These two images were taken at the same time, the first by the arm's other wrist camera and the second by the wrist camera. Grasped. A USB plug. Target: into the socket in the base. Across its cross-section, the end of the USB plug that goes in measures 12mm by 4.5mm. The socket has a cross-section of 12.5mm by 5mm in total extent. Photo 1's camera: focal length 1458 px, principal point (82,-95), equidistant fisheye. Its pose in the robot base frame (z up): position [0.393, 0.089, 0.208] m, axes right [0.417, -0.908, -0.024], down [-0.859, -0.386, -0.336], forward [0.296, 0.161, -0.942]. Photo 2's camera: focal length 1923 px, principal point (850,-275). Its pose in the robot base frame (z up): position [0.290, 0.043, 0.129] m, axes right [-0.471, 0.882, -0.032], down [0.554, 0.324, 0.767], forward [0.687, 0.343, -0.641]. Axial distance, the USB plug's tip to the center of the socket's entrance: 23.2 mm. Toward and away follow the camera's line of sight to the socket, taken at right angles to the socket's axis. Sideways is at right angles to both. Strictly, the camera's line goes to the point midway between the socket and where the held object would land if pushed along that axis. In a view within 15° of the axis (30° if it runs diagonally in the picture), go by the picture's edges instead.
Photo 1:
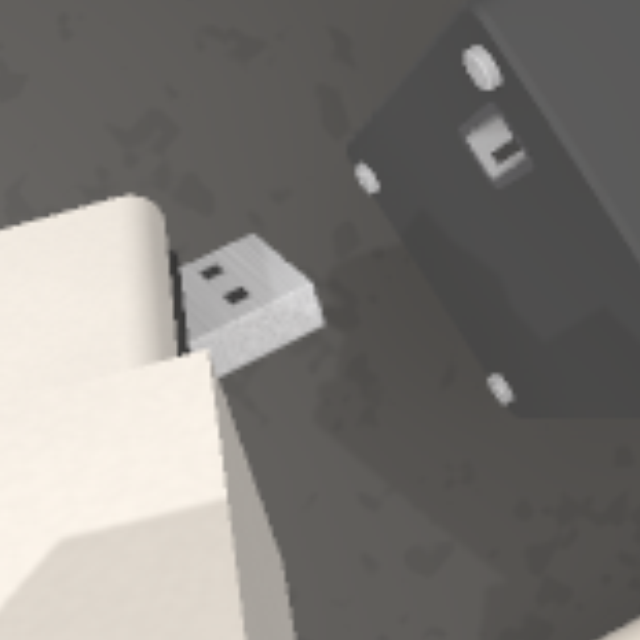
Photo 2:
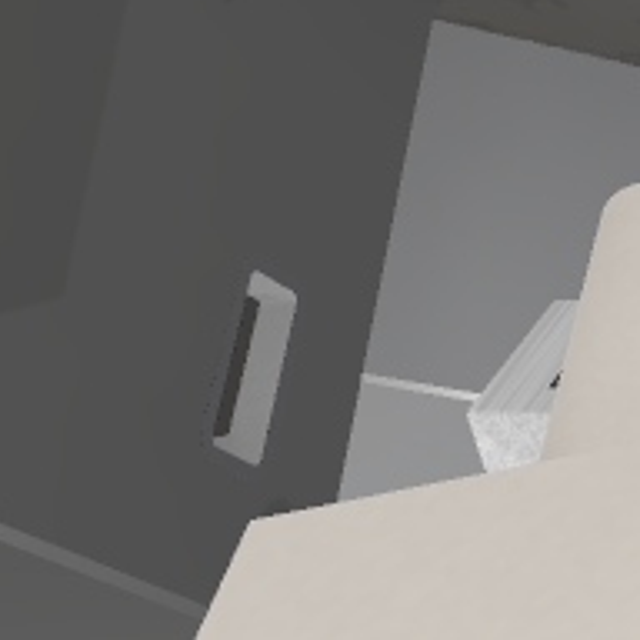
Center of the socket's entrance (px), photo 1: (494,147)
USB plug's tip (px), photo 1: (289,276)
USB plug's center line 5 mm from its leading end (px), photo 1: (238,301)
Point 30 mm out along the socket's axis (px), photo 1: (218,321)
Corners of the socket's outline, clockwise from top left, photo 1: (464,137), (496,111), (527,158), (492,180)
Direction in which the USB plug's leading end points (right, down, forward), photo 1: [0.90, -0.37, 0.24]
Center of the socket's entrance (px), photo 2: (255,366)
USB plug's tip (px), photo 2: (519,382)
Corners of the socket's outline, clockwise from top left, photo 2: (252,268), (298,295), (259,467), (209,443)
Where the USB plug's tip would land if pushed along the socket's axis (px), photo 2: (241,430)
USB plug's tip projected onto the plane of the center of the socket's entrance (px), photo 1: (507,137)

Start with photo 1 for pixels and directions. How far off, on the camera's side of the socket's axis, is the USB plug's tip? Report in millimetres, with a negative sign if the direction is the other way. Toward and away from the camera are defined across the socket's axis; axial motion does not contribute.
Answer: 4.5

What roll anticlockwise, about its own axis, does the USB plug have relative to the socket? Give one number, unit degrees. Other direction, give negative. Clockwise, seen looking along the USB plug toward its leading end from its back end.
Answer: -34

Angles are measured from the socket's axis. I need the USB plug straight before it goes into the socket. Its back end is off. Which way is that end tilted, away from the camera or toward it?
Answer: Toward the camera.

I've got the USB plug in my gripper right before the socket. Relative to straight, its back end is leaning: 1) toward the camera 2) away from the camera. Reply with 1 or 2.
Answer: 1

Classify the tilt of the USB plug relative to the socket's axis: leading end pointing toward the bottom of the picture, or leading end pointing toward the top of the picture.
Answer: Down

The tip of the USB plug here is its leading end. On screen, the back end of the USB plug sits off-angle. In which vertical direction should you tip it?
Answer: Down

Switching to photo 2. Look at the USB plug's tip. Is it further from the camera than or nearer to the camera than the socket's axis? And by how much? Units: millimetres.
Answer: 1.9 mm nearer

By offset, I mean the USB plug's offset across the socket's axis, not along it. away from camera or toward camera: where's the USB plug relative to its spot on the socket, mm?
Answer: toward camera, 1.9 mm
